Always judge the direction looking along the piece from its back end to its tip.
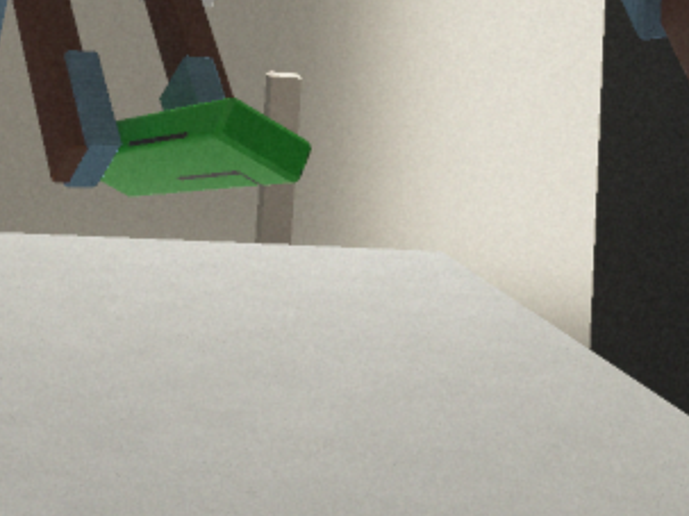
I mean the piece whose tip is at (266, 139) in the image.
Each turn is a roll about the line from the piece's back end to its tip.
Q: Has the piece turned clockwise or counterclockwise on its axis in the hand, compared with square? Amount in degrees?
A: Counterclockwise, 26°
